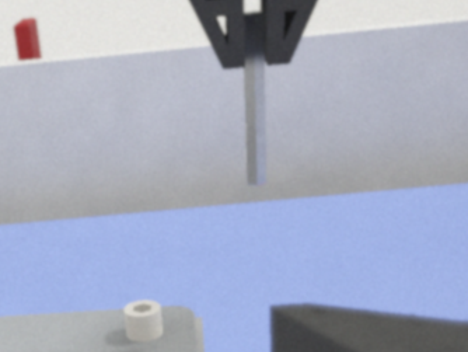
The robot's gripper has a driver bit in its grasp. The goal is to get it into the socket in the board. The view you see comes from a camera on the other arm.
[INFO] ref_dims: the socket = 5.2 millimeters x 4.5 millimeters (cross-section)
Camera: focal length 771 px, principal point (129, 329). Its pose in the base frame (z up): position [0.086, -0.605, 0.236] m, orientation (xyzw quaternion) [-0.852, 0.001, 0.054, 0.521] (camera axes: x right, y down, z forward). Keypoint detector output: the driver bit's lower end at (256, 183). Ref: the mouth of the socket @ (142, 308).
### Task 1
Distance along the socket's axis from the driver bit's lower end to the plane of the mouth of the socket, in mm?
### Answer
29.2 mm
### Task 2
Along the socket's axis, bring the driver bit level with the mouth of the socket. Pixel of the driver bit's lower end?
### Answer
(259, 305)
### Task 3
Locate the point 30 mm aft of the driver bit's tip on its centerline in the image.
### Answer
(253, 35)
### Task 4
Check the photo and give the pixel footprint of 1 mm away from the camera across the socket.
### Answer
1.8
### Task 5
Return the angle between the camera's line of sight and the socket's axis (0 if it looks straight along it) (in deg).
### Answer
65 degrees
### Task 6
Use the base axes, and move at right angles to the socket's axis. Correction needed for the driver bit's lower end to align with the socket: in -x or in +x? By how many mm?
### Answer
-x, 27.4 mm
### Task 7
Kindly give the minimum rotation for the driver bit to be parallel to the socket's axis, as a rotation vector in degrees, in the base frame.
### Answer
[0, 0, 0]
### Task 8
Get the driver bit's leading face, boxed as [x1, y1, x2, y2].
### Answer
[246, 180, 266, 186]
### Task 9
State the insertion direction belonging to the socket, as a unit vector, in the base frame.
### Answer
[0.00, 0.00, -1.00]
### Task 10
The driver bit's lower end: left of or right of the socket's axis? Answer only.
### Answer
right
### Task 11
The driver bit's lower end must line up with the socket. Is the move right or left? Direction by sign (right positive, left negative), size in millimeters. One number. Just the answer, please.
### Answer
-27.4
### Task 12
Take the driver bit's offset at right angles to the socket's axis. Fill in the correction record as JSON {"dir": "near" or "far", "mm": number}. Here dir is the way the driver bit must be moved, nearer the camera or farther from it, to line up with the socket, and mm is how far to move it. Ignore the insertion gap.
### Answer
{"dir": "far", "mm": 2.2}
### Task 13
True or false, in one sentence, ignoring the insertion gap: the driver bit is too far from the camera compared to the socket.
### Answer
False, it is not too far from the camera.
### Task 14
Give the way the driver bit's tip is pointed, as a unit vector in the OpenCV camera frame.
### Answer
[0.10, 0.89, 0.45]
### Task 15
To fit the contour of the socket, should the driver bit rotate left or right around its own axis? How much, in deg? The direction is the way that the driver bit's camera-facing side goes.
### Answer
Can't tell exactly from this view: probably between 13 degrees left and 17 degrees right. I'd look again from closer, or from another side.
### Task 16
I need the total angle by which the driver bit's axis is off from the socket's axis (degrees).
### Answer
0 degrees
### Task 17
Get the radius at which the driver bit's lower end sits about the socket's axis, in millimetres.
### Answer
27.5 mm
